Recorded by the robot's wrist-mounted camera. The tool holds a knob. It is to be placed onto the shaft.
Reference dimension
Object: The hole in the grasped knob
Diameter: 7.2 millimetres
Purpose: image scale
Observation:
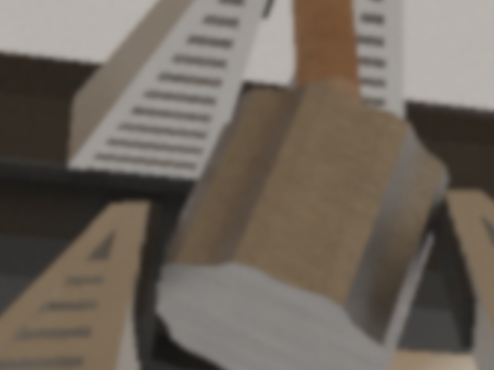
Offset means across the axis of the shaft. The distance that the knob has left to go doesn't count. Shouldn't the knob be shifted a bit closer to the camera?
No
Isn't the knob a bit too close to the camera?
Yes
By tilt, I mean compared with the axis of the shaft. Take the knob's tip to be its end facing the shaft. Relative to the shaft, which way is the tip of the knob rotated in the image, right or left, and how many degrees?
Right, 21.3 degrees
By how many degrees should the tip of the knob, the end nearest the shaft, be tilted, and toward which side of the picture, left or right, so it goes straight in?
21.3° to the left
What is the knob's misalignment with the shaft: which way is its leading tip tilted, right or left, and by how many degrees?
Right, 21.3 degrees
